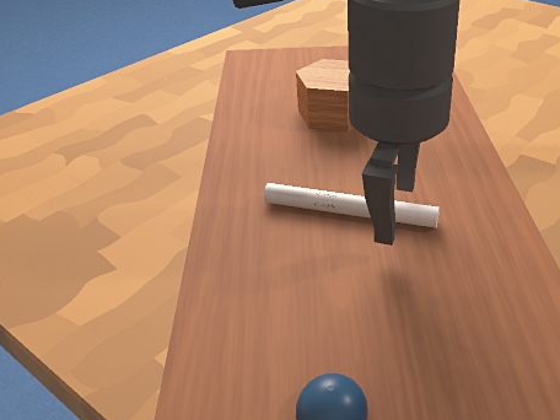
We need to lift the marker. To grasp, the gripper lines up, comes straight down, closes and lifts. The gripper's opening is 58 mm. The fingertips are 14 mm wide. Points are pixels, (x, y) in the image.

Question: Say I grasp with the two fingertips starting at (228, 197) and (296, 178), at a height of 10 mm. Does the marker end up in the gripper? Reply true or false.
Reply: false
